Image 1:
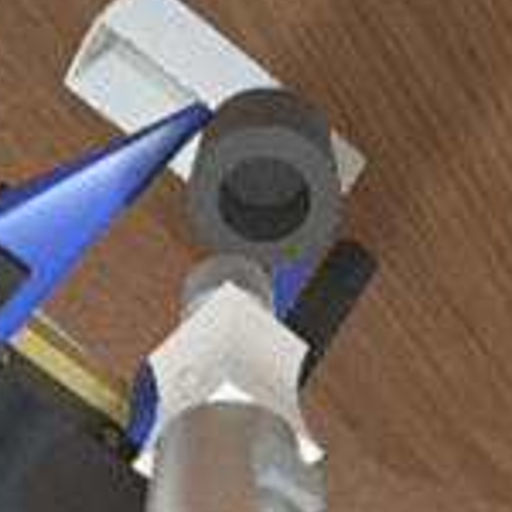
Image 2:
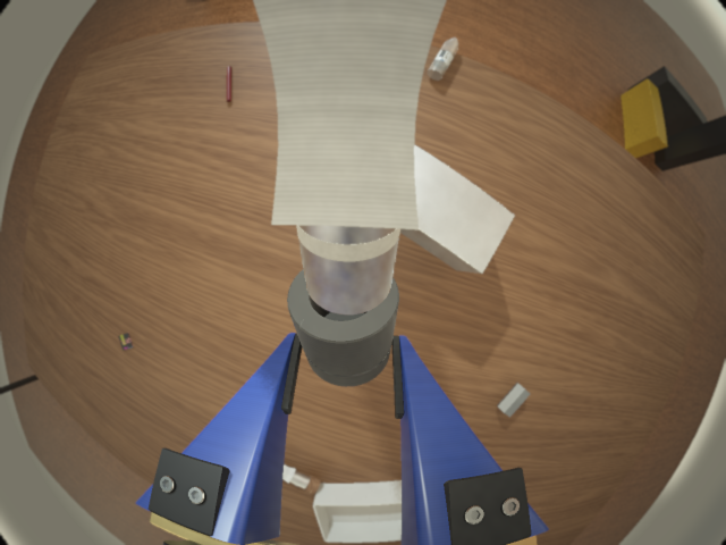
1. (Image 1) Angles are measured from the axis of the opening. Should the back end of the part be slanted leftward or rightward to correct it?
It should be slanted leftward.
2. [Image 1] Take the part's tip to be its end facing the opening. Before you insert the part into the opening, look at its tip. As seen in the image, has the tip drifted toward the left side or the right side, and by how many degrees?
The left side, 2.7 degrees
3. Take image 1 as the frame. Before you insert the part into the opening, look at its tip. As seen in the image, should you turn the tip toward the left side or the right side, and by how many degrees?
The right side, 2.7 degrees
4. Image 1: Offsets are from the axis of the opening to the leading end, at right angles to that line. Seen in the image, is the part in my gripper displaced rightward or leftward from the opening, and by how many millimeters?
Leftward, 5 mm
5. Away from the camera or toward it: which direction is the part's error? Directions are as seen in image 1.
Away from the camera.
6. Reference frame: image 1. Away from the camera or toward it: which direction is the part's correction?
Toward the camera.
